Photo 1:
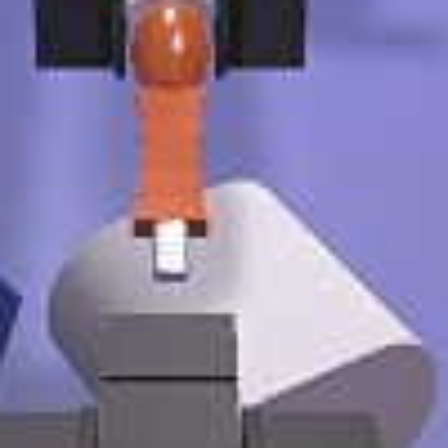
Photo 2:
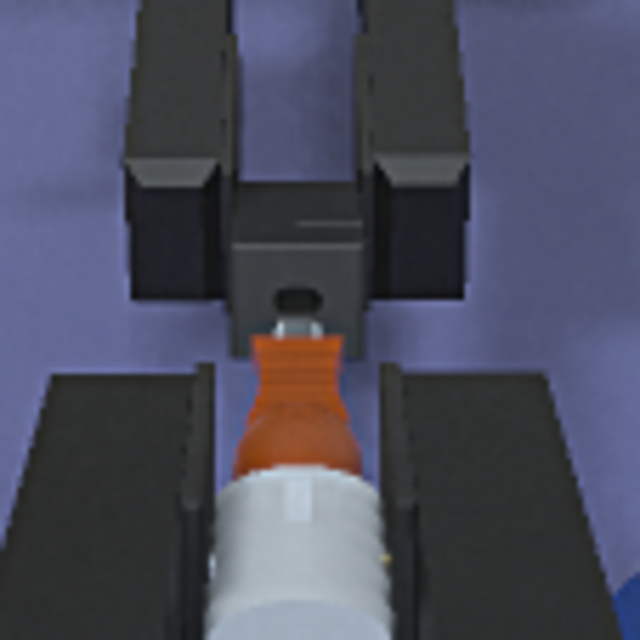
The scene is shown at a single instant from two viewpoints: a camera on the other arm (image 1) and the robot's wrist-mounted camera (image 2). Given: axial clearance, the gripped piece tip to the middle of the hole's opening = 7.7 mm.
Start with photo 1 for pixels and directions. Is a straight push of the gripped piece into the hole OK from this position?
Yes. It's lined up and straight, so guide it straight in.
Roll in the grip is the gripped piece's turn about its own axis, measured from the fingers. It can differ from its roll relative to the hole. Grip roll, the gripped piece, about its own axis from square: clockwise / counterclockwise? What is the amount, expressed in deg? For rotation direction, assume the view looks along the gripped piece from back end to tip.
Hard to tell from this view: somewhere between 27.0° clockwise and 4.0° counterclockwise. A closer look or another angle would help.
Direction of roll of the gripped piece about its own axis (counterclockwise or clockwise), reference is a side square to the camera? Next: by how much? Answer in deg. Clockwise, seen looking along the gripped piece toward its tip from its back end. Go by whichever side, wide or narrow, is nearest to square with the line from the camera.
Unclear from this view: somewhere between 24.0° clockwise and 16.0° counterclockwise. A closer look or another angle would help.
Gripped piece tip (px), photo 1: (170, 275)
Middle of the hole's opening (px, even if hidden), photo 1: (170, 346)
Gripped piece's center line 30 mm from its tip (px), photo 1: (170, 52)
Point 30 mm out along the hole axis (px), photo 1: (170, 103)
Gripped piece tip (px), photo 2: (297, 330)
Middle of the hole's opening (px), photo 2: (297, 302)
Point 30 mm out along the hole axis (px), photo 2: (298, 427)
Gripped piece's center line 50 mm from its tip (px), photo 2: (298, 601)
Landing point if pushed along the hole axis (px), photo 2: (297, 302)
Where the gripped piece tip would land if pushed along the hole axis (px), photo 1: (170, 346)
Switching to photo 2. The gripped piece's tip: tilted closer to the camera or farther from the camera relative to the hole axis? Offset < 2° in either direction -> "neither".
neither
